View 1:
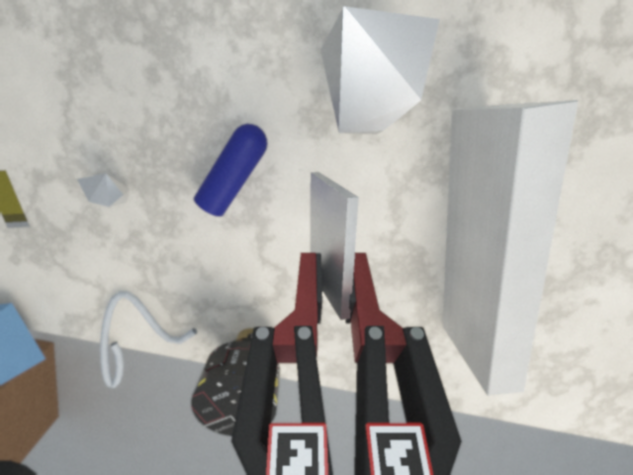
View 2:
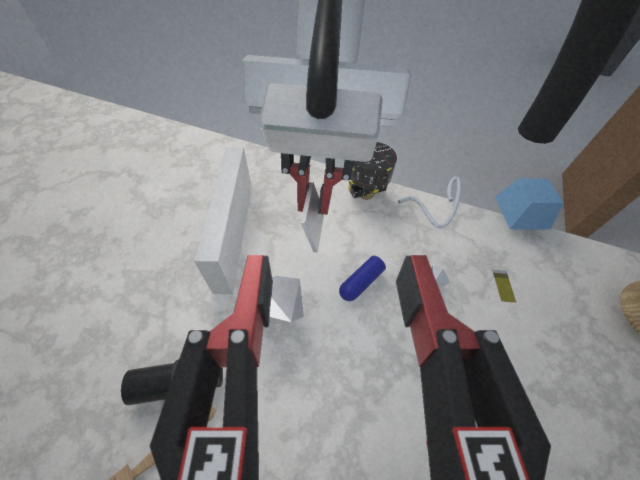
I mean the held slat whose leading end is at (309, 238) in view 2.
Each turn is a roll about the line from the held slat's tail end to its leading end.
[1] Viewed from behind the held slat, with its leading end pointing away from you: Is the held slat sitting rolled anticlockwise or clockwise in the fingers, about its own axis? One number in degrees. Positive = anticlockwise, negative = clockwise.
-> -17
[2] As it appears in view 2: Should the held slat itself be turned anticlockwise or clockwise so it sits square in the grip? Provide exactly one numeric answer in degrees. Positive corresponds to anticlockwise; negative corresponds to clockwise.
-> -17
